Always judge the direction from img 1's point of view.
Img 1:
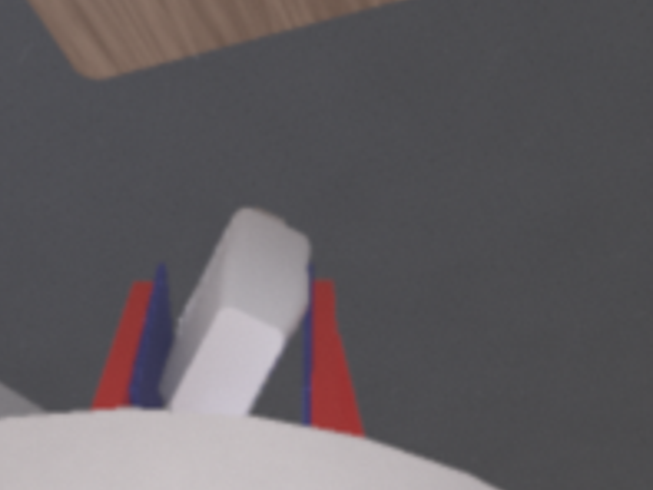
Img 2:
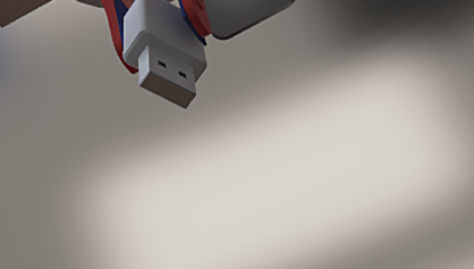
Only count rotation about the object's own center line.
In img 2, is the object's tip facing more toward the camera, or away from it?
Toward

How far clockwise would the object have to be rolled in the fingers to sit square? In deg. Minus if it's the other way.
-28
